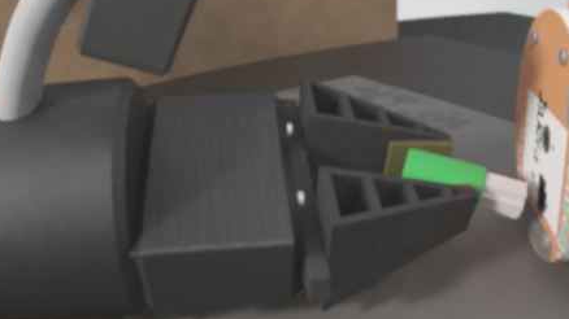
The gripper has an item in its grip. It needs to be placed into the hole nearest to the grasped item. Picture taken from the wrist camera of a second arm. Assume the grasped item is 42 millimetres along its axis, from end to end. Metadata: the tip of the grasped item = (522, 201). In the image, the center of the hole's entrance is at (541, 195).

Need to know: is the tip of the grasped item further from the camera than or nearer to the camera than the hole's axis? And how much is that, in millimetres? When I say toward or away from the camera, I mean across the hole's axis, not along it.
Nearer, 3.1 mm
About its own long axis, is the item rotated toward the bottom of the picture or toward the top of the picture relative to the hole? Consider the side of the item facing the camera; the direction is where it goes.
Down
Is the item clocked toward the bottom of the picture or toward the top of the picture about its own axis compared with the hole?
Down
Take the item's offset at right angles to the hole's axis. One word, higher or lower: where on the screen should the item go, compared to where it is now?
higher
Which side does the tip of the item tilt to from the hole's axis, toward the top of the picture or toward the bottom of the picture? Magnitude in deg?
Down, 16°
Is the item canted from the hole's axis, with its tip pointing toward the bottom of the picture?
Yes
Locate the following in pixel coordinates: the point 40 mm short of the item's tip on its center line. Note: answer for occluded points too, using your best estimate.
(409, 171)
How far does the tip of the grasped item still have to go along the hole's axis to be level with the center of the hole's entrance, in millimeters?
7.7 mm
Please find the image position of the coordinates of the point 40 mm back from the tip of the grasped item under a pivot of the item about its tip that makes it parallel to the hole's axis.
(406, 204)
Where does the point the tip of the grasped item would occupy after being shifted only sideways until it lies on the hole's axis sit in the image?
(520, 195)
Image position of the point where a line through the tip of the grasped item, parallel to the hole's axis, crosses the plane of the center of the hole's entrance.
(543, 200)
